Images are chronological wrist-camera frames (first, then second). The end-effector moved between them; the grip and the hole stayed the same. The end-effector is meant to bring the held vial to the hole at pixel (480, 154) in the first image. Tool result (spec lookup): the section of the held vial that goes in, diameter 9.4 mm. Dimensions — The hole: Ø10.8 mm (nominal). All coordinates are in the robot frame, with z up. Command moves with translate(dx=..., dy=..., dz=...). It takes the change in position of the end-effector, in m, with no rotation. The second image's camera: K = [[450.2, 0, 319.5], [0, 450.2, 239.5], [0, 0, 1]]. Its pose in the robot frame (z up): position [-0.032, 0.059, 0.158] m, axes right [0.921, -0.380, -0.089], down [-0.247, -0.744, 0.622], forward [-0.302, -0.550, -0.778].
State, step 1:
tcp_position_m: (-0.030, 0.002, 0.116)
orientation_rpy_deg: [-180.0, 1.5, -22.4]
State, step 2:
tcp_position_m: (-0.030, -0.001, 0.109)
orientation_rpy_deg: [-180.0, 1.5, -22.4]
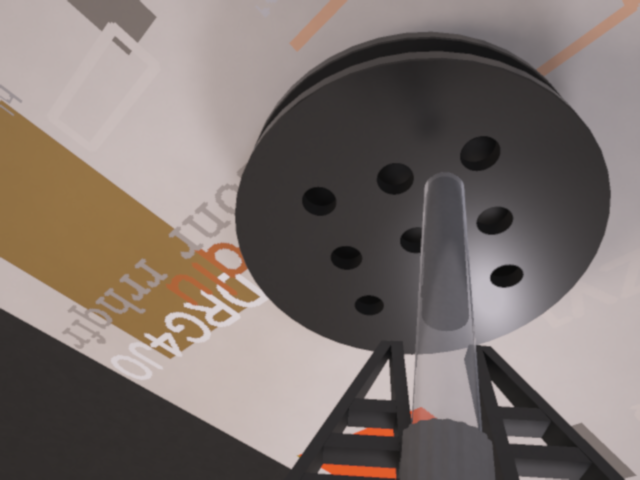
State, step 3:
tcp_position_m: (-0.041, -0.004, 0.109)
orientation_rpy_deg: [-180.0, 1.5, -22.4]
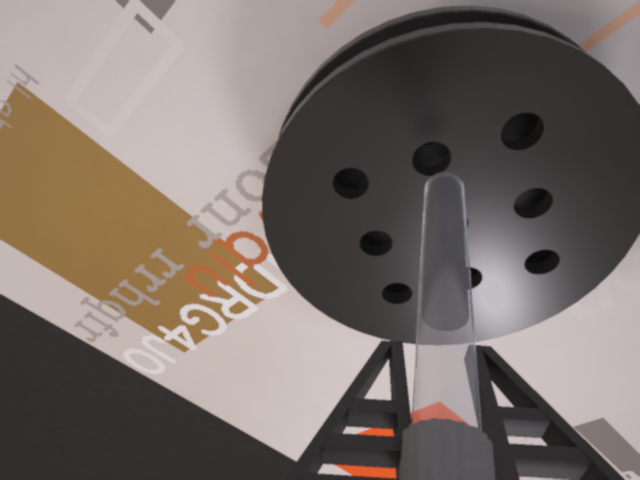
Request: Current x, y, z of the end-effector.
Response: (-0.041, -0.004, 0.109)
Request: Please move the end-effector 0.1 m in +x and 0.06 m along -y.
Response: translate(dx=0.100, dy=-0.060, dz=0.000)
